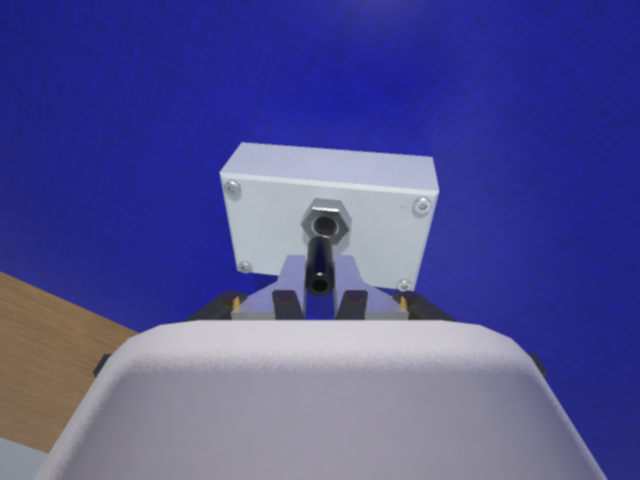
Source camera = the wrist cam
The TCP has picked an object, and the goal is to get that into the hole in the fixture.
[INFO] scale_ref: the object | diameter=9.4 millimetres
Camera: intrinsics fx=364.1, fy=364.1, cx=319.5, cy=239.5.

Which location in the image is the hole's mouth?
x=324, y=227
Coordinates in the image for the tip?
x=320, y=246
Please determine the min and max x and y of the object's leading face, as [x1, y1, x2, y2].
[307, 235, 332, 256]
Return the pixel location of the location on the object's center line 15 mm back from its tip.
x=320, y=269
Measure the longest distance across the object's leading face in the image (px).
25
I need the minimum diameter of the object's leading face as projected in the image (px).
21
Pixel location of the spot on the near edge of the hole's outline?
x=327, y=217
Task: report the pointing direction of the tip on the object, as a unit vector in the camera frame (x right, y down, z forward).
[0.00, -0.52, 0.86]
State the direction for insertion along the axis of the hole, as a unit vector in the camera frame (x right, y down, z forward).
[0.15, -0.62, 0.77]
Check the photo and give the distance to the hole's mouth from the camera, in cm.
15.0 cm
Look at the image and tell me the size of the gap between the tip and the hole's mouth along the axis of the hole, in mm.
13.7
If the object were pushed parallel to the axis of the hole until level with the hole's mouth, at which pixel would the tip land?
x=324, y=225
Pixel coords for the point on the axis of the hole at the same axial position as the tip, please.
x=320, y=248
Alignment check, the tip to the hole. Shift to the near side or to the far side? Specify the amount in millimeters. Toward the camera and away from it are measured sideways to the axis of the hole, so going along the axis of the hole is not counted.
1.2 mm to the far side
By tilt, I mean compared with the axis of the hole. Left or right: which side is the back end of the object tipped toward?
Right
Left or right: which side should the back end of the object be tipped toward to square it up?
Left
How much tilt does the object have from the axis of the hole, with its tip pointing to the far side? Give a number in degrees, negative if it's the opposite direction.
+9
